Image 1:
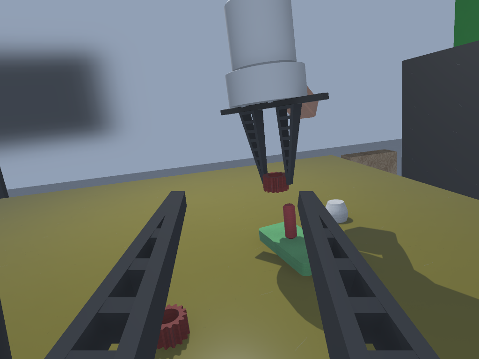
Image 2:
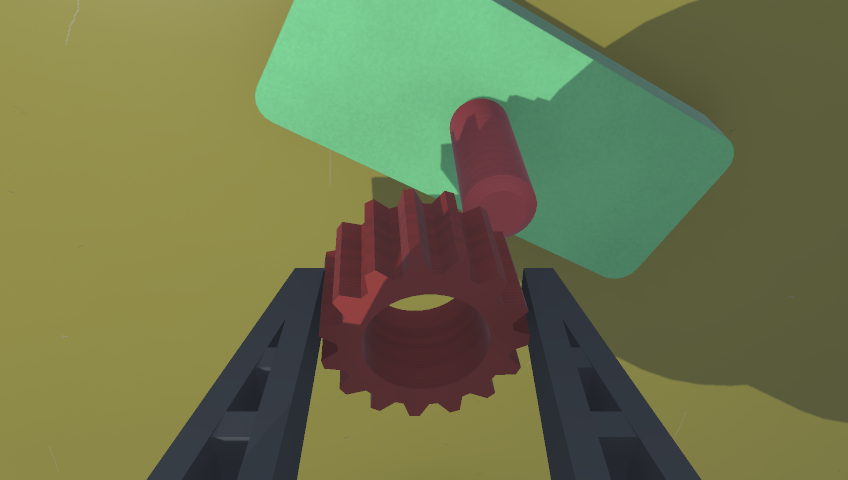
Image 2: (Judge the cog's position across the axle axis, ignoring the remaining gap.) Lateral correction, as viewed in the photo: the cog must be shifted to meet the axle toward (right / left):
Right

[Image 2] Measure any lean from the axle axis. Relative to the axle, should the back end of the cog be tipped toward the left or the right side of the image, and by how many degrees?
Toward the left side, 2.2 degrees

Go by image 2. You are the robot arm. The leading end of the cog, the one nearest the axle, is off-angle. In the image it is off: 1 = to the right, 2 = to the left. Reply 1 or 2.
2

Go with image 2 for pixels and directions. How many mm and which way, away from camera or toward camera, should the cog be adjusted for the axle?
2.8 mm away from the camera.
